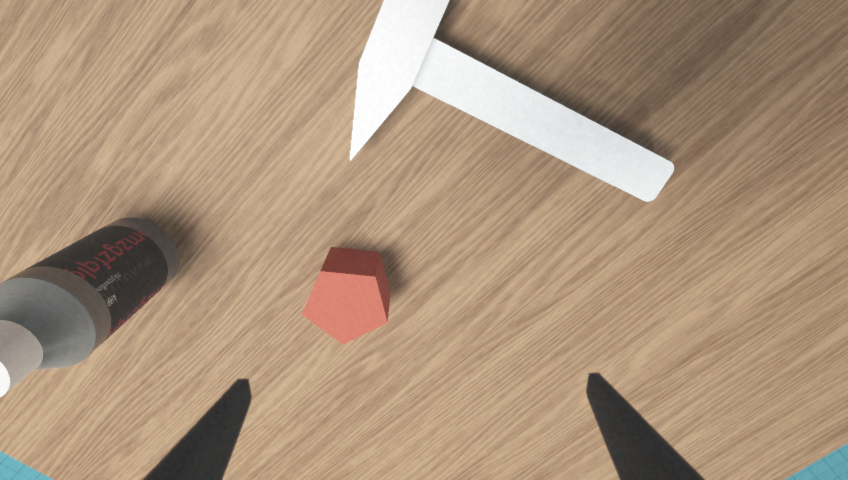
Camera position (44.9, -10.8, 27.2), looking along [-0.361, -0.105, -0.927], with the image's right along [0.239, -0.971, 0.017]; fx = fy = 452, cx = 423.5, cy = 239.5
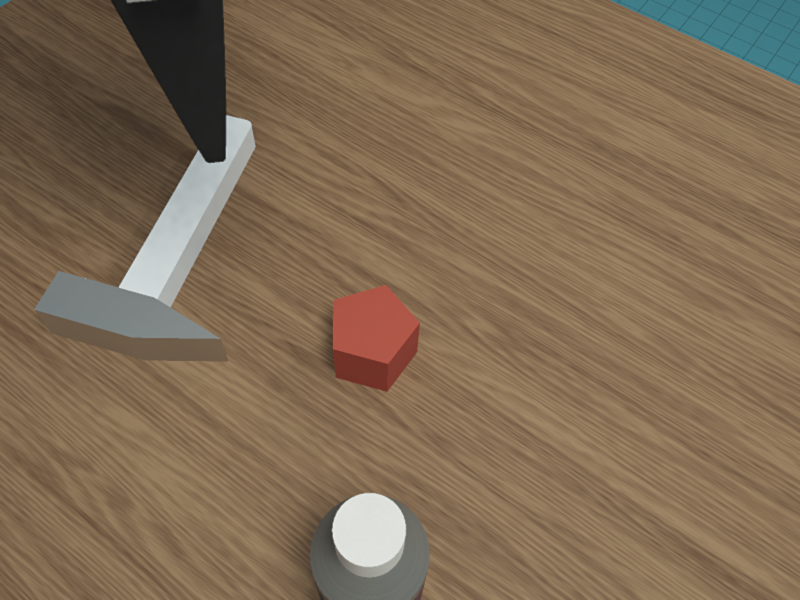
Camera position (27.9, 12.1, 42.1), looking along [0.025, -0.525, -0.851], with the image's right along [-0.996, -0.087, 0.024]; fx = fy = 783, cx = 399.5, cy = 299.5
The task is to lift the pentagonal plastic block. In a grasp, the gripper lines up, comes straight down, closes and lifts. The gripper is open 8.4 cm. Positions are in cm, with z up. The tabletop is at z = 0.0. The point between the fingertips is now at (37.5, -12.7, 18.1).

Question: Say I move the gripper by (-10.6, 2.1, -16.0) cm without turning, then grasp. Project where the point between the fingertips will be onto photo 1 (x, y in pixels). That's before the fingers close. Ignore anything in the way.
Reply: (348, 341)

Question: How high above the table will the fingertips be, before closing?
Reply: 2.1 cm

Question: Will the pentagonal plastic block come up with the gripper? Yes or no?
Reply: No

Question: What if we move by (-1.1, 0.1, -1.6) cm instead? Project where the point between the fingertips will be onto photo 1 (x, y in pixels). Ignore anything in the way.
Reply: (405, 377)

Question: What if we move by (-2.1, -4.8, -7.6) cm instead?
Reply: (514, 325)

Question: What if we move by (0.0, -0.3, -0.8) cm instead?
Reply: (429, 365)
